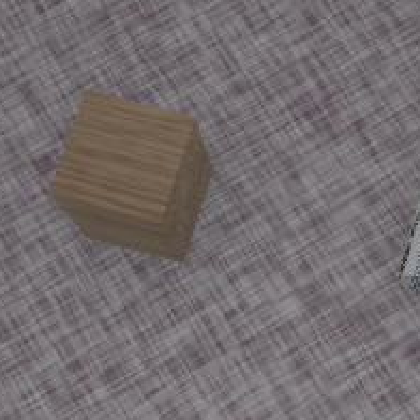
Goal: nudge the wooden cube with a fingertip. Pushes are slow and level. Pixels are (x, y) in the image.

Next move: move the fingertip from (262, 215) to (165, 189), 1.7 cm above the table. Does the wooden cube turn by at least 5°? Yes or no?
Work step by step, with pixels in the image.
In the image, it goes mostly left.
The center of mass is at (137, 181).
The push's line passes through the center of mass.
Pushing left, through the center of mass, slides it with almost no turn.
Answer: No
